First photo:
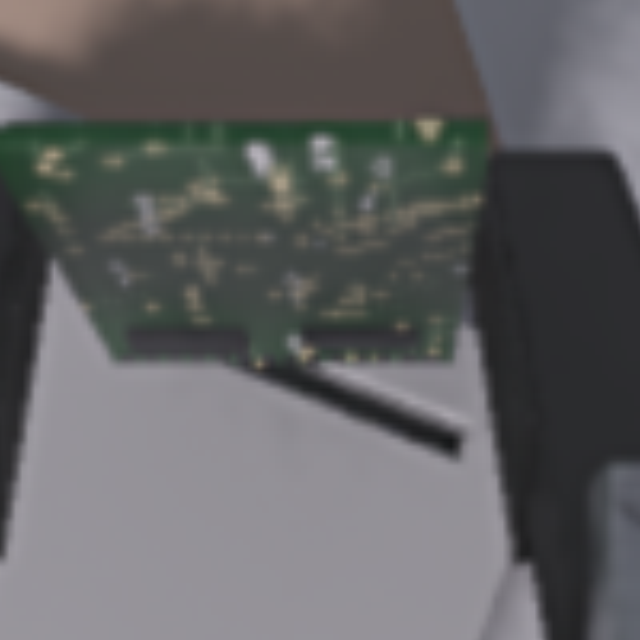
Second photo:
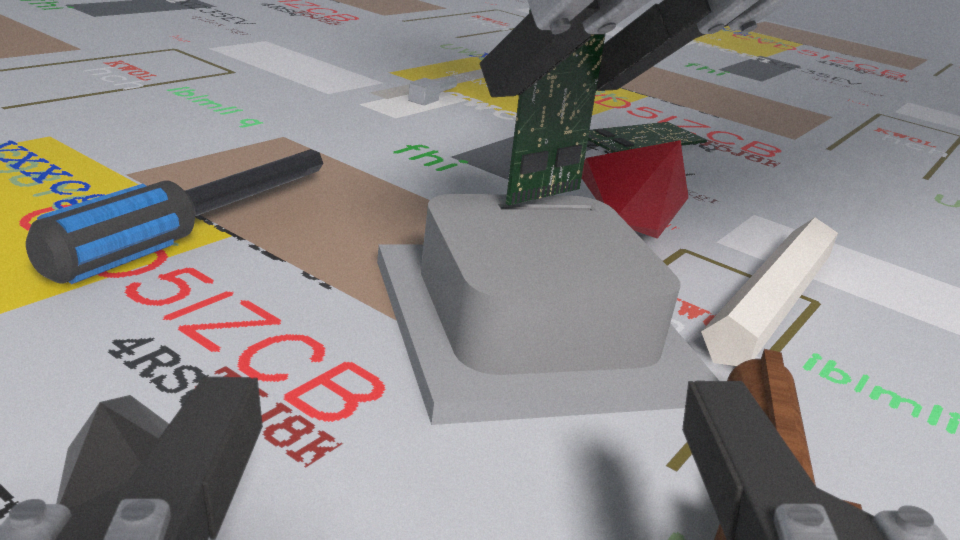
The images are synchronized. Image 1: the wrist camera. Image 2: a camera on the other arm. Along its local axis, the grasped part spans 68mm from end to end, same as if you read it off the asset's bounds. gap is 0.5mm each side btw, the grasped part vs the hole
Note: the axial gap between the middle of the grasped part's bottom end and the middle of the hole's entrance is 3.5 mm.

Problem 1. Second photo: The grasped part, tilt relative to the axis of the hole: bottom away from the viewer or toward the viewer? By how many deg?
away, 1°

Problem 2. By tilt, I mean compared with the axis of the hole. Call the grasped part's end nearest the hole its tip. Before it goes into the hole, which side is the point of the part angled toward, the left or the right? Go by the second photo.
It's angled toward the right.

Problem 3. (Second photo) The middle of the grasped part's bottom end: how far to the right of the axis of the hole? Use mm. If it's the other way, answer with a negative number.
-1.8

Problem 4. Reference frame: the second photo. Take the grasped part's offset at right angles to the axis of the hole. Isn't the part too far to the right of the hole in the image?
No

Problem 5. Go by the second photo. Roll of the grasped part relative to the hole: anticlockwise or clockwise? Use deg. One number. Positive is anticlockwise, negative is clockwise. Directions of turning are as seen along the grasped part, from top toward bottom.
+22

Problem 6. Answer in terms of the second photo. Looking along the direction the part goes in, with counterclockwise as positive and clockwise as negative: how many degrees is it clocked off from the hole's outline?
22°
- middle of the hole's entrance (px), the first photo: x=301, y=373
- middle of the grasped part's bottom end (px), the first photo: x=283, y=354
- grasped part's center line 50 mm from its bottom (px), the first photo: x=252, y=208
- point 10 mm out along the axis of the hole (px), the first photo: x=300, y=353
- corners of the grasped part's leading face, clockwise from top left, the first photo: x=115, y=346, x=453, y=345, x=453, y=363, x=114, y=364
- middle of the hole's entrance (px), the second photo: x=547, y=207
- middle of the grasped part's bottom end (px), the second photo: x=543, y=196
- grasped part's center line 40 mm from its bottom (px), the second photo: x=562, y=69
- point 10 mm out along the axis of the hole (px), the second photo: x=553, y=177
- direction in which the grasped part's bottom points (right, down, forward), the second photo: [-0.10, 0.88, 0.47]
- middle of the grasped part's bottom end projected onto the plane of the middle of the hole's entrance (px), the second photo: x=541, y=206
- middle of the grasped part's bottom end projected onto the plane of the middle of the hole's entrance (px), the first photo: x=283, y=361

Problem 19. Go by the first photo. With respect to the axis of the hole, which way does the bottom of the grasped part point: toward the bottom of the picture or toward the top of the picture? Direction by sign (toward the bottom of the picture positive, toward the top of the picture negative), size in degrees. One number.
+1

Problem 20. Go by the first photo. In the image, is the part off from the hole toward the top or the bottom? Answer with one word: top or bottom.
top

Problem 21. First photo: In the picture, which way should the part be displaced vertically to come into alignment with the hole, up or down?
Down
